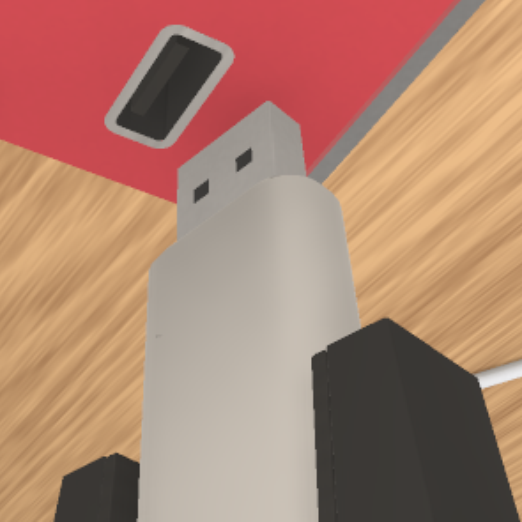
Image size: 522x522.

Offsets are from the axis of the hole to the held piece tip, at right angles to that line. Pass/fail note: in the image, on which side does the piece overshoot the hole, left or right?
Right
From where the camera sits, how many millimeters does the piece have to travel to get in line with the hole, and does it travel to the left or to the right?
6.7 mm, to the left
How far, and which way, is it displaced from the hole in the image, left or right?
6.7 mm right
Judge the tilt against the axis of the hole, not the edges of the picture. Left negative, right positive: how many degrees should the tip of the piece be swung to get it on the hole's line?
2°
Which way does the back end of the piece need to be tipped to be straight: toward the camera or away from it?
The back end needs to be tipped away from the camera.
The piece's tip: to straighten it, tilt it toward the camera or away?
Toward, by 3°.
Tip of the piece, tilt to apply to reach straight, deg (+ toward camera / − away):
3°
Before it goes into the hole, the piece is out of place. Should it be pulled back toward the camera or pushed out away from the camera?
Pulled back
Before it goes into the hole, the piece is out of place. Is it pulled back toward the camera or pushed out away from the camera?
Pushed out
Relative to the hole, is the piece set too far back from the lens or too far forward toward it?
Too far back from the lens, 4.3 mm.
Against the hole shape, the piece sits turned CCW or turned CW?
CW
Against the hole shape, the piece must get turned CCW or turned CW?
CCW
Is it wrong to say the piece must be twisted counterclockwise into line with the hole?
No
